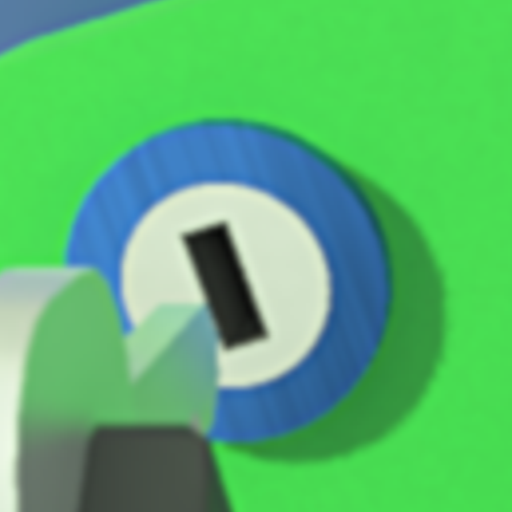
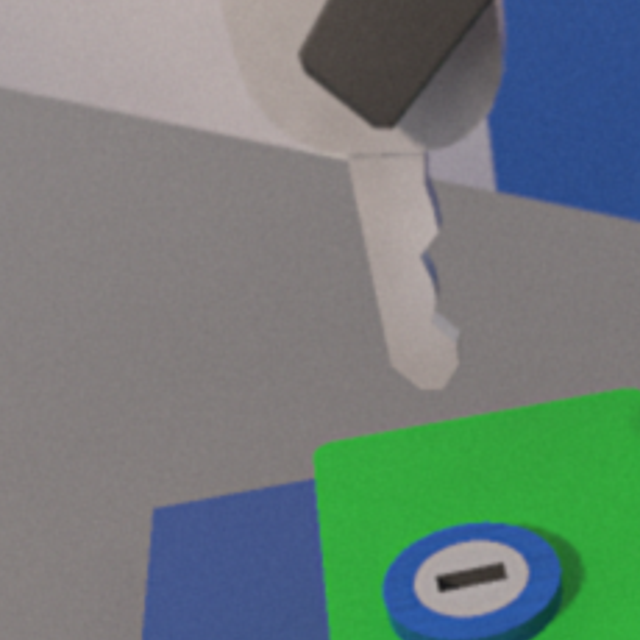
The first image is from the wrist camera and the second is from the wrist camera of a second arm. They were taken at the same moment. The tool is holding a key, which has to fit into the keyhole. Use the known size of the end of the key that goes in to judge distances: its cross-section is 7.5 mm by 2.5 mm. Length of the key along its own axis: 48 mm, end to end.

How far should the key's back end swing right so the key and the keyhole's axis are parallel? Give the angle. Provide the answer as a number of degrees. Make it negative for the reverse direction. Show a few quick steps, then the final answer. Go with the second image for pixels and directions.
Leading end at (434, 383)
20 mm back along its center line: (399, 197)
If it were straight, that would be at (399, 197)
The difference has a component of 0.0 px left
At about 10.73 px/mm, that's 0.0 / 10.73 = 0.0 mm
Its back end leans asin(0.0 / 20) = 0° that way
Final answer: 0
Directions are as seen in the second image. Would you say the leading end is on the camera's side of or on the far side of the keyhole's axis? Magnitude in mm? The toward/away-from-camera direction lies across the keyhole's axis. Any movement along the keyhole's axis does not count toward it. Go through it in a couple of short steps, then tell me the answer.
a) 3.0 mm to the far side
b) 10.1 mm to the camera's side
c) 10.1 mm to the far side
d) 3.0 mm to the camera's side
The second image: leading end at (434, 383), keyhole at (471, 577)
The first image: leading end at (196, 356), keyhole at (225, 286)
Let g be the gap along the axis, d the offset away from the second image's camera, and s the offset to the right in the second image
s ≈ -0.2 mm
In the second image it looks 20.9 mm out along the axis: 0.77 g + 0.64 d = 20.9
In the first image it looks 4.1 mm out along the axis: 0.27 g - 0.82 d + 0.51 s = 4.1
Solving: g = 24.7 mm, d = 3.0 mm
Final answer: a
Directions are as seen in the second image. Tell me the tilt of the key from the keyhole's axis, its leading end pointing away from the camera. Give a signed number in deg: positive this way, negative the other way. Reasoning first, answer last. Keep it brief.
If it were straight, the key would be seen about 60° from end-on
It's seen about 60° from end-on
Its back end leans 60 - 60 = 0°
Final answer: 0
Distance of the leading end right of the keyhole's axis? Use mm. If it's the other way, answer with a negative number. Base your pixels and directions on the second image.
-0.2
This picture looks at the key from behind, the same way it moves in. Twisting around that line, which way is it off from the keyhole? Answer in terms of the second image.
Clockwise.
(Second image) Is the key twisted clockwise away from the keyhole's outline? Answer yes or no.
Yes
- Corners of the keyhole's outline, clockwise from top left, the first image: (179, 233), (226, 219), (271, 338), (224, 352)
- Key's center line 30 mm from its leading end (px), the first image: (78, 496)
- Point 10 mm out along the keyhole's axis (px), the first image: (197, 318)
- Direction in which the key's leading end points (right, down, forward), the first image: [0.00, -0.32, 0.95]
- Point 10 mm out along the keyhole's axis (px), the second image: (459, 511)
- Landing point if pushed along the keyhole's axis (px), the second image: (467, 562)
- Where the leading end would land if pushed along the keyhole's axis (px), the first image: (267, 272)
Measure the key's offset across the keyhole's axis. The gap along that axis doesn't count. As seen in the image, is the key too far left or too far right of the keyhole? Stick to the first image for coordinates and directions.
Too far right
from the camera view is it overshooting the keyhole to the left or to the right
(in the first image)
to the right
